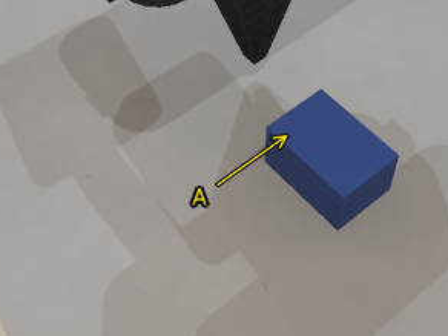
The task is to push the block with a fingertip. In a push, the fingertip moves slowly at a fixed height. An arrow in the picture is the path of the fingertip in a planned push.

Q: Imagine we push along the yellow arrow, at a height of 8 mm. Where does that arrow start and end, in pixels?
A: From [217, 184] to [286, 136]

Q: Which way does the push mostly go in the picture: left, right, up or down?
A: right

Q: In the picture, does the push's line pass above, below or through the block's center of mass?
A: Above it

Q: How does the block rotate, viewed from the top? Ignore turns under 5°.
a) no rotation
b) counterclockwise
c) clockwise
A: c
